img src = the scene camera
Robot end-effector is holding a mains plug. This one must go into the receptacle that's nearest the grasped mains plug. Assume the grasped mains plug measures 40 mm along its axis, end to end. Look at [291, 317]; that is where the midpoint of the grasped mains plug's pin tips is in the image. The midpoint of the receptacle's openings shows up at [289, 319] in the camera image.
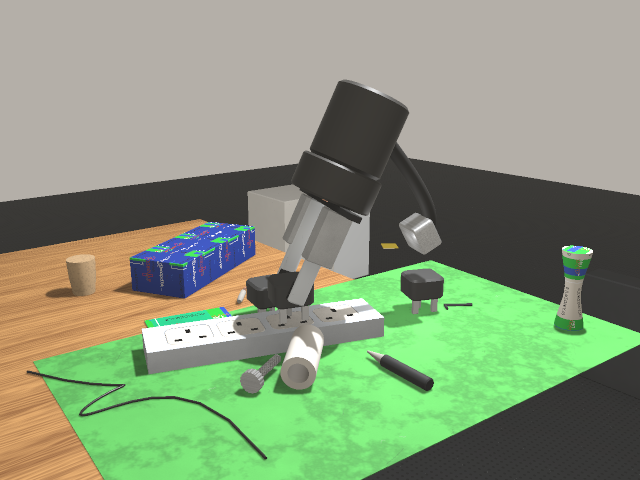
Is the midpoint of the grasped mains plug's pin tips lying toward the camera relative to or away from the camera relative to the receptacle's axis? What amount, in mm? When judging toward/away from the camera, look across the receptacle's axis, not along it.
Can't tell exactly from this view: probably between 4 mm toward and 6 mm away. A closer look or another angle would help.
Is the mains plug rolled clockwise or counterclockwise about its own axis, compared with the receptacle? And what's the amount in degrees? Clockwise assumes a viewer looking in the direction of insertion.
0°
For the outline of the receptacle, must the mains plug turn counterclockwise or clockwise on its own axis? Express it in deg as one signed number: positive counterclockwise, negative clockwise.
0
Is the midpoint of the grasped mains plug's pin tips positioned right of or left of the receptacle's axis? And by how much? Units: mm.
right, 1 mm
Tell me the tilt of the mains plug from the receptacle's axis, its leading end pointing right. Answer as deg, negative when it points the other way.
0
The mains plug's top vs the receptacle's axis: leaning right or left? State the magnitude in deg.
0°
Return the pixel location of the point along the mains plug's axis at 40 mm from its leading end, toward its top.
[290, 278]
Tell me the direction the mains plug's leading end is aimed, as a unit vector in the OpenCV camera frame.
[0.00, 0.96, 0.29]
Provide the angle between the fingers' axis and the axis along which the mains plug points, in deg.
26°
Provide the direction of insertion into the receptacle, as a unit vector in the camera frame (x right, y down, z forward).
[0.00, 0.96, 0.28]
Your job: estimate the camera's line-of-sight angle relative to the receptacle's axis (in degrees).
67°
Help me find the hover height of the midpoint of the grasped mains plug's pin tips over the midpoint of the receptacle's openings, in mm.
2 mm
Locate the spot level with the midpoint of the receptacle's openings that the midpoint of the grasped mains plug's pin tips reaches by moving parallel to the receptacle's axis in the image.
[291, 319]
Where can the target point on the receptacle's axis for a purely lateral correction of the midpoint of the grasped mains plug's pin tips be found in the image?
[289, 317]
